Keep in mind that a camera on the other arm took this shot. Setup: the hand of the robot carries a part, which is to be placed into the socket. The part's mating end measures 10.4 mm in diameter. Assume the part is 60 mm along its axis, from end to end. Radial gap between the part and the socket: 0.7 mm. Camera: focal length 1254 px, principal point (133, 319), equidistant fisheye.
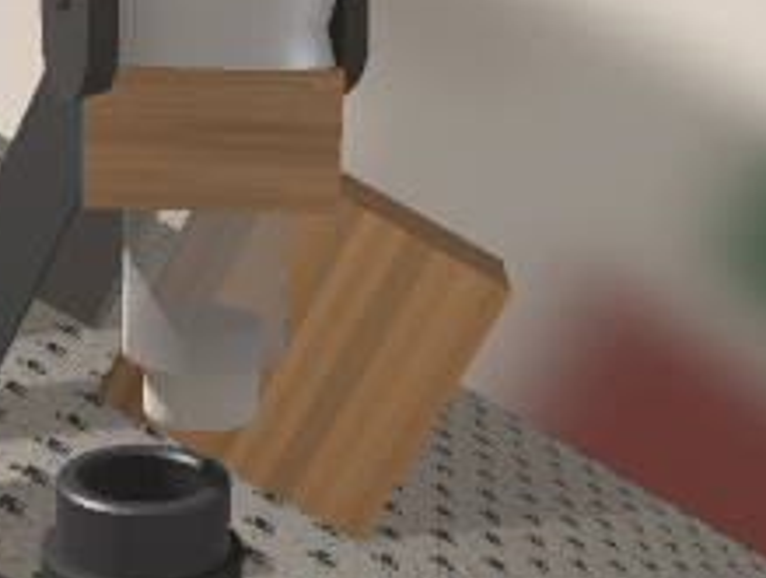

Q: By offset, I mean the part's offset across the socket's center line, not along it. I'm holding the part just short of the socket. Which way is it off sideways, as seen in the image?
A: Right.

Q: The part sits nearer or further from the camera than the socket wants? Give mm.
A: Further, 2 mm.

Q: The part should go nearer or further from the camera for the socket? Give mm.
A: Nearer, 2 mm.
